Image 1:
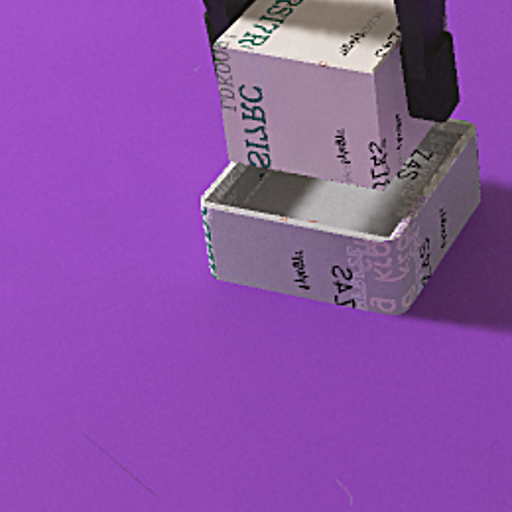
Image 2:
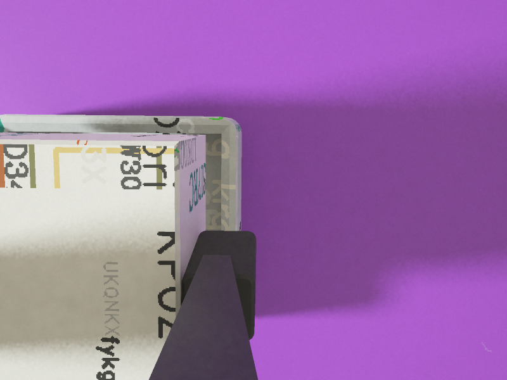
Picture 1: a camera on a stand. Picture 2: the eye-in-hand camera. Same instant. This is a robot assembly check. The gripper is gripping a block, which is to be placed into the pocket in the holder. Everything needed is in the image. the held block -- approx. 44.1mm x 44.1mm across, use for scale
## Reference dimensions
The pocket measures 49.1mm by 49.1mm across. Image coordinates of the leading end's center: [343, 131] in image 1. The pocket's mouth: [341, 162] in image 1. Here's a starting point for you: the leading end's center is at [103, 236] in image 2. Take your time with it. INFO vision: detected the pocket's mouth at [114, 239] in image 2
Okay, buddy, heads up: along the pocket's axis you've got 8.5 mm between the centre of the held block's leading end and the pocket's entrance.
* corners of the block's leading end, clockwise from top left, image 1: [306, 75], [449, 101], [383, 190], [232, 161]
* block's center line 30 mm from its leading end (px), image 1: [333, 35]
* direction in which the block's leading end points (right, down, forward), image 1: [-0.01, 0.85, 0.52]
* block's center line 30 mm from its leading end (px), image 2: [48, 277]
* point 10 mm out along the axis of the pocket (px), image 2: [101, 249]
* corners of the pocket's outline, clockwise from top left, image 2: [3, 131], [220, 133], [220, 342], [13, 339]
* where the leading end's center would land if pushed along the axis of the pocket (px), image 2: [114, 228]
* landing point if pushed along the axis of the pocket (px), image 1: [346, 157]
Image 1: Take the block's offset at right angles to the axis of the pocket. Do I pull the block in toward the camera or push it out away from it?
Pull it in toward the camera, 2.2 mm.
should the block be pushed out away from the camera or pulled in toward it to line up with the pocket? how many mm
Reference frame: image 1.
pulled in toward the camera, 2.2 mm
